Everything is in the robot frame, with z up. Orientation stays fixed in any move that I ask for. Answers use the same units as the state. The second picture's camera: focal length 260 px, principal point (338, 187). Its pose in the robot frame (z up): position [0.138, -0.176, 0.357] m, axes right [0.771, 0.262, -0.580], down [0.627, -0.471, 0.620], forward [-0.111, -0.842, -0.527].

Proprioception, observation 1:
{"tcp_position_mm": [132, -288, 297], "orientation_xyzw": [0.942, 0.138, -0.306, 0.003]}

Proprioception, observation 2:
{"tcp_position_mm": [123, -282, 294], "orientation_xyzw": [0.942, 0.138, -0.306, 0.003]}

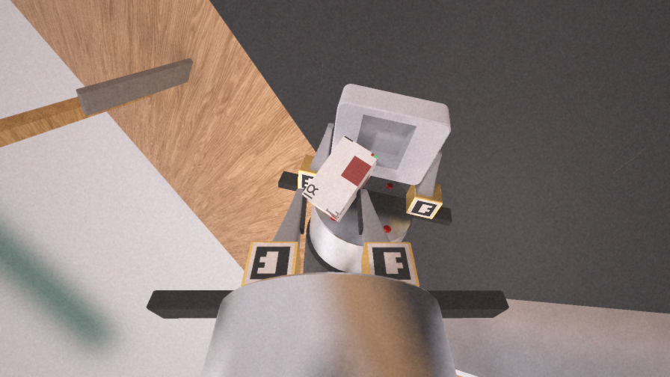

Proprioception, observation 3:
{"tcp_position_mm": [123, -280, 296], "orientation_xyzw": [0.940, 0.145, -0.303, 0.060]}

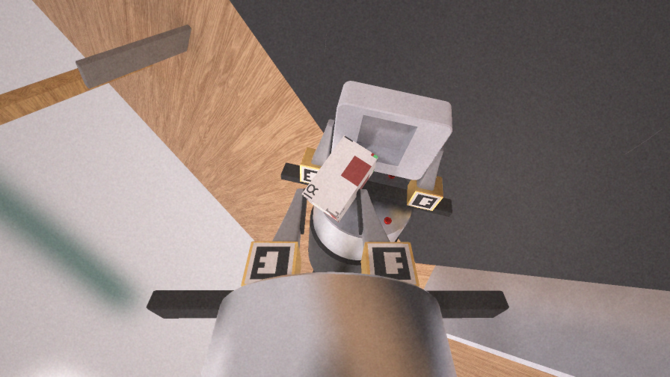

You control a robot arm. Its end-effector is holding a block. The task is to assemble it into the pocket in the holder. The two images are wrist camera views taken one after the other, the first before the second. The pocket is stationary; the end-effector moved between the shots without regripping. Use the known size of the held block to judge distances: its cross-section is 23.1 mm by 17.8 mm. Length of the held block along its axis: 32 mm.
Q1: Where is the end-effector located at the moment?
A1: [123, -280, 296]
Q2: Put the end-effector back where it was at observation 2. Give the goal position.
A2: [123, -282, 294]
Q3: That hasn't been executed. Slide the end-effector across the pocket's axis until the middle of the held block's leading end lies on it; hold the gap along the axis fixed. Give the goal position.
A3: [132, -278, 292]
